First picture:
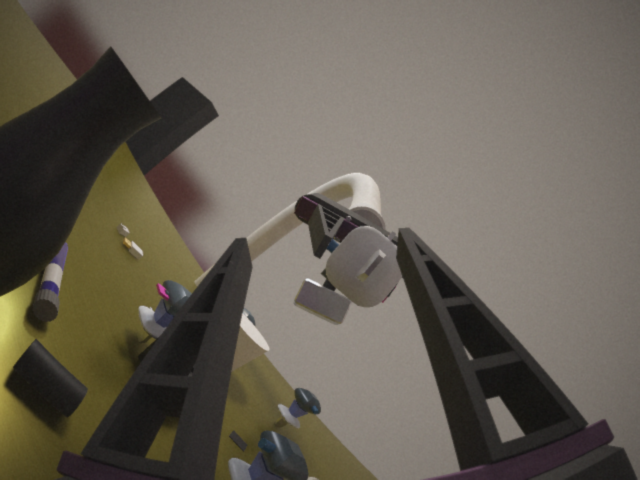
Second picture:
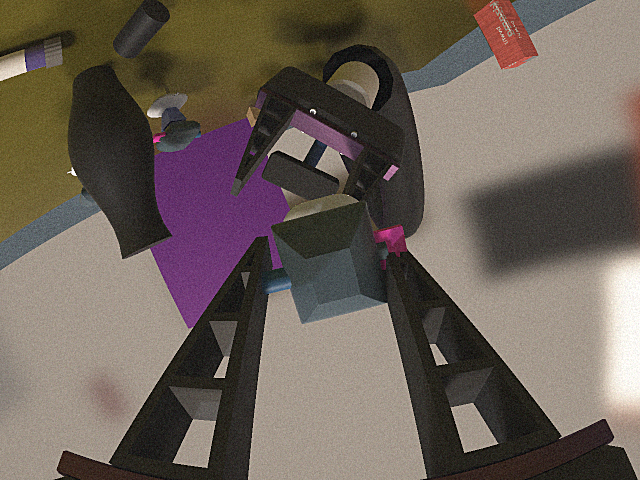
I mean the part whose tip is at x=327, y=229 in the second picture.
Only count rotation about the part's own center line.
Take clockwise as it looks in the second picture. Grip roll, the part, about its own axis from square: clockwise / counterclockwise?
Counterclockwise
